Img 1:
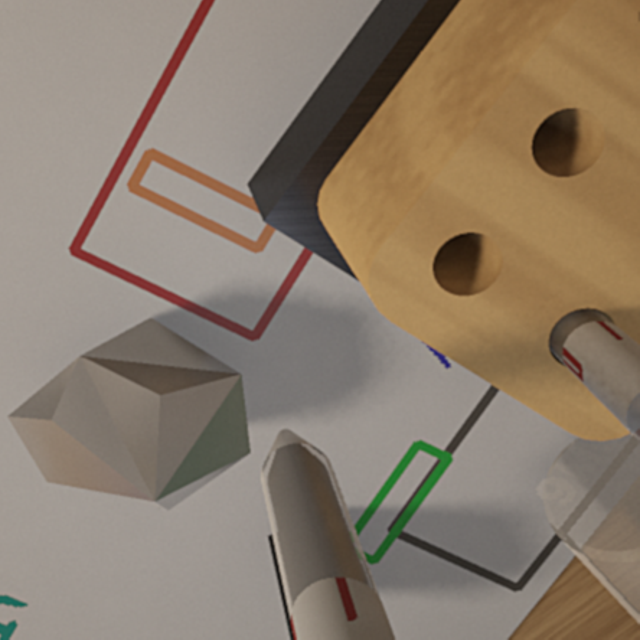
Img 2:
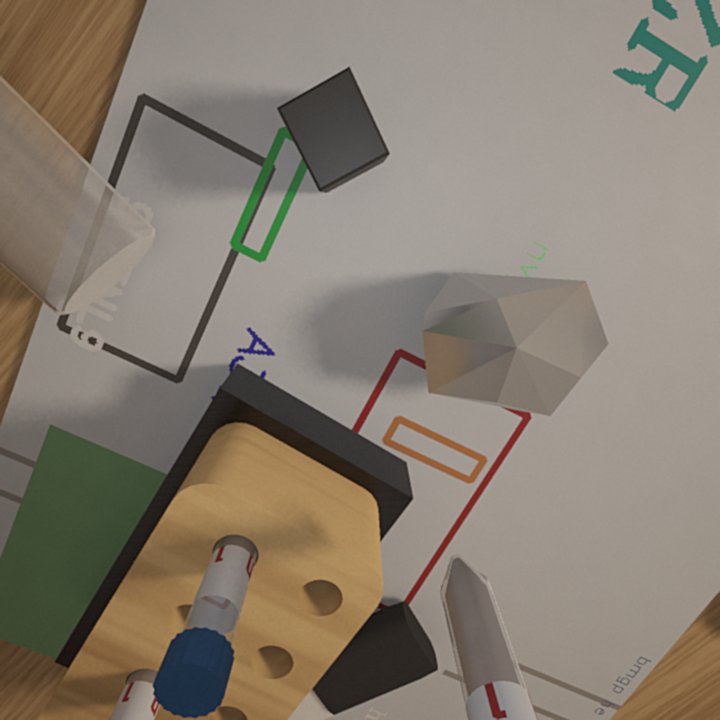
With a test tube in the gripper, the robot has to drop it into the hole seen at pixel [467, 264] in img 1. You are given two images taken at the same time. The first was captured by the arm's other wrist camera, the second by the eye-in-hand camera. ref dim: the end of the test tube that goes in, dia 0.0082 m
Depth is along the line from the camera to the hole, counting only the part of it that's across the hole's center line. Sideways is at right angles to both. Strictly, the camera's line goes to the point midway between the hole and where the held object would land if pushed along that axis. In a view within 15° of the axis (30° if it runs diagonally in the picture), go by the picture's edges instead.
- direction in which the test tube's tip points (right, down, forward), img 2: [-0.03, -0.34, 0.94]
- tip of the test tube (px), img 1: (285, 436)
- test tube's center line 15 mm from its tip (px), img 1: (310, 523)
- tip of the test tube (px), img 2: (456, 558)
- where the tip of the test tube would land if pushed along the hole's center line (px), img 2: (446, 521)

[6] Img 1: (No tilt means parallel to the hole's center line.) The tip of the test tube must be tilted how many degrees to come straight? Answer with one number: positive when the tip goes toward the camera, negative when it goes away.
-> +3°

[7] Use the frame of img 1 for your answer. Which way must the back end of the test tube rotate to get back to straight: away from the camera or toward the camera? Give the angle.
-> Away from the camera, 3°
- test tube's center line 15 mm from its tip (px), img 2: (476, 629)
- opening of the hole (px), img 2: (320, 598)
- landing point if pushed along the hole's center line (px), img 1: (270, 384)

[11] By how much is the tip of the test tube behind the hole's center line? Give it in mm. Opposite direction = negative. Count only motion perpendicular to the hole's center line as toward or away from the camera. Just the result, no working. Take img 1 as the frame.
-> 2.5

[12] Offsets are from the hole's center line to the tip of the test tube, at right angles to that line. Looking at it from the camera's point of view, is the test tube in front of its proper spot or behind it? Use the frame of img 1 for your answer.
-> behind
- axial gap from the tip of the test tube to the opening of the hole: 11.0 mm

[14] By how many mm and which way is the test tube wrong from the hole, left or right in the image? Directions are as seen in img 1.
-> 30.7 mm left

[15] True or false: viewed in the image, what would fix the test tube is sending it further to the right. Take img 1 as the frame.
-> True
